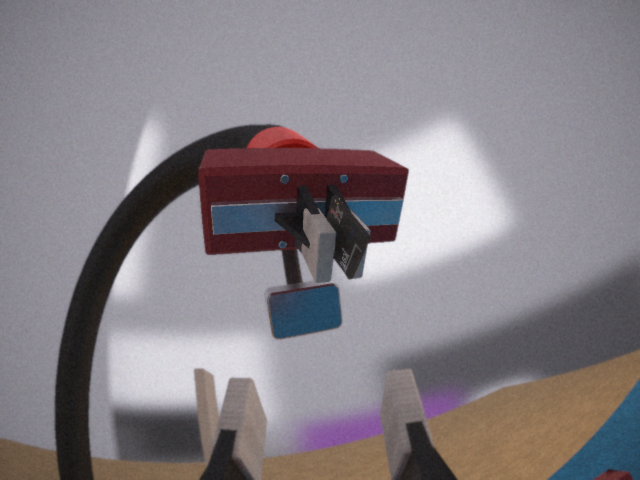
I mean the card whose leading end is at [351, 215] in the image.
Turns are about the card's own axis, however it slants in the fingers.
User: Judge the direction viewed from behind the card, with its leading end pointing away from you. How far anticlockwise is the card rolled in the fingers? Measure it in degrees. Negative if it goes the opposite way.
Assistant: -20

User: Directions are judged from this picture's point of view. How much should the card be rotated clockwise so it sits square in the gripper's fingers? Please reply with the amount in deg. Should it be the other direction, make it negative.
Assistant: 20

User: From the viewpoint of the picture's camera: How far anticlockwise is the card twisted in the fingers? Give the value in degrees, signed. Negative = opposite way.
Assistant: 20
